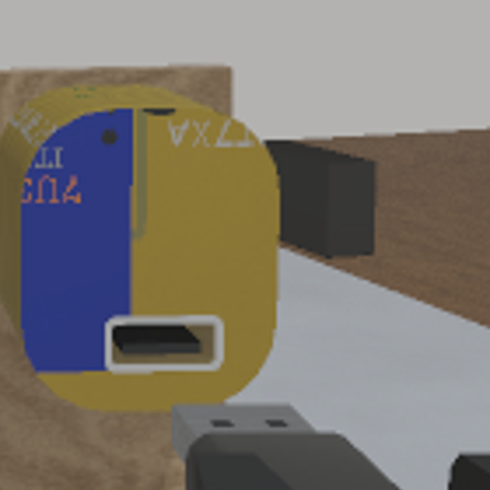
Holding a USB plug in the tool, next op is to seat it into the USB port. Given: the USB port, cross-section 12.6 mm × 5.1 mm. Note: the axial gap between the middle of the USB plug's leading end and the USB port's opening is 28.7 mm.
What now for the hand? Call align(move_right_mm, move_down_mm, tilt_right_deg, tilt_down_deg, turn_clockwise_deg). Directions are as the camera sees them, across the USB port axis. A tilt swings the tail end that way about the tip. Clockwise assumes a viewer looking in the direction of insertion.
align(0.2, 0.2, 0, 0, -1)
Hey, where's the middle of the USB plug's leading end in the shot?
(230, 424)
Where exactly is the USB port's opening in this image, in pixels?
(163, 343)
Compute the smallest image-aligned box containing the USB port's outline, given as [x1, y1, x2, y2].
[112, 322, 215, 364]
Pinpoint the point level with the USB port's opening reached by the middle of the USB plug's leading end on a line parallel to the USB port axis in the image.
(162, 342)
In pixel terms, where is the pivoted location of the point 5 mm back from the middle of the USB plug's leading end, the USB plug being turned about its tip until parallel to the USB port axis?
(245, 442)
